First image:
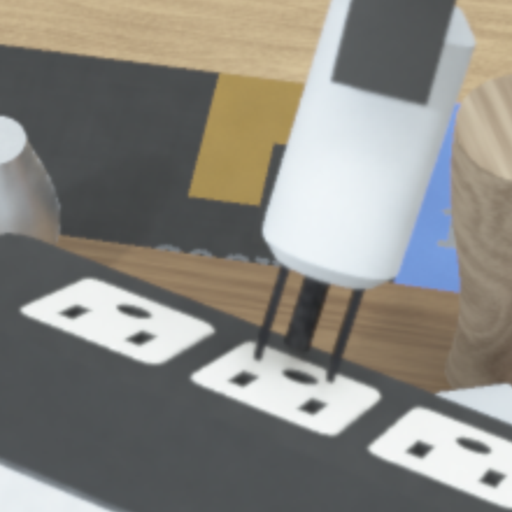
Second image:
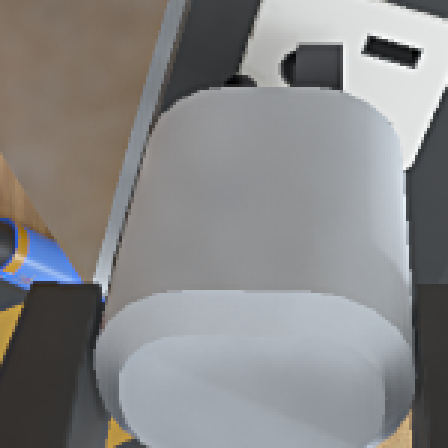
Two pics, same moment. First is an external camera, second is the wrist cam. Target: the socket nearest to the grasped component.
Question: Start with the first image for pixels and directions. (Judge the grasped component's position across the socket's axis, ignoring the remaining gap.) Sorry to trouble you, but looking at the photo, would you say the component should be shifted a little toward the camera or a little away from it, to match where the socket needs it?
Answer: toward
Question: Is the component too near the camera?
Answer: No
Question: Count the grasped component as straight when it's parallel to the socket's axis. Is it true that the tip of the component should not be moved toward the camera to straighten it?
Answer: Yes
